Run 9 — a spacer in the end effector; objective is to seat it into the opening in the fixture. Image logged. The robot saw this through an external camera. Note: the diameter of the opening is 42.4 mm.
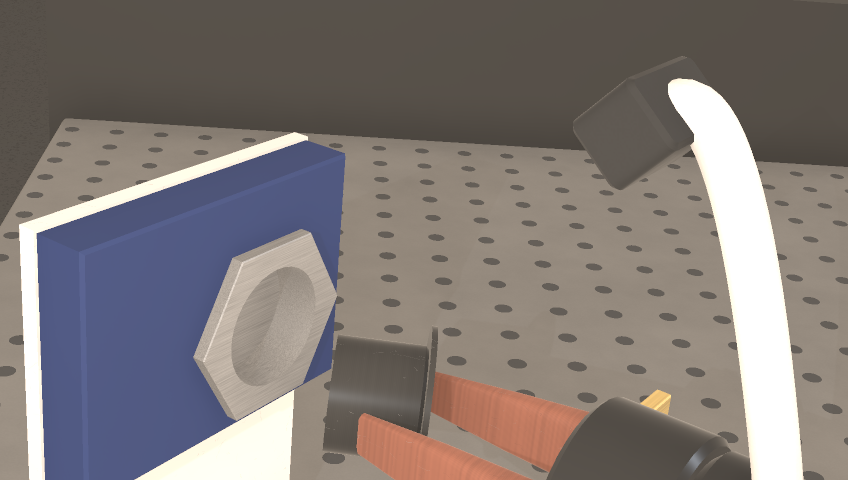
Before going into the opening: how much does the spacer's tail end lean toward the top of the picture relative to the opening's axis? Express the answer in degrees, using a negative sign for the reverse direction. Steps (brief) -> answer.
Leading end at (330,392)
30 mm back along its center line: (418,403)
If it were straight, that would be at (402,425)
The difference has a component of 26.2 px toward the top of the picture
At about 3.03 px/mm, that's 26.2 / 3.03 = 8.6 mm
Its tail end leans asin(8.6 / 30) = 17° that way, so its leading end points toward the bottom of the picture
Answer: 17
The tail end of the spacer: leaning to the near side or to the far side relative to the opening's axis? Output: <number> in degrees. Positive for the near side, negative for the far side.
-30
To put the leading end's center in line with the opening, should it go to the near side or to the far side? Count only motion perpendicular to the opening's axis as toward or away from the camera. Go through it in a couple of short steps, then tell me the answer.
Leading end at (330,392), opening at (274,326)
Gap along the axis ≈ 19.5 mm
Pushed straight in, it lands at (287,372)
Its miss has a component of 30.2 px to the far side
Scale that way ≈ 1.65 px/mm
Offset = 30.2 / 1.65 = 18.3 mm
Answer: near side
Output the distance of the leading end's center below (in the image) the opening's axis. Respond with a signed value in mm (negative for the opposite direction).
12.5
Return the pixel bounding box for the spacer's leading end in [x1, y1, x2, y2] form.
[322, 334, 338, 451]
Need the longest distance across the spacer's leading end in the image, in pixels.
118 px
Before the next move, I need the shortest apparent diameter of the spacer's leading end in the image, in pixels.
3 px
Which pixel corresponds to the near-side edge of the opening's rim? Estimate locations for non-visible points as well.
(240,310)
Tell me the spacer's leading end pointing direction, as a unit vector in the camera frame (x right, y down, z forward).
[-0.99, -0.13, -0.03]
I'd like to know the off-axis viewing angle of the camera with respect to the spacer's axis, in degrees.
89°
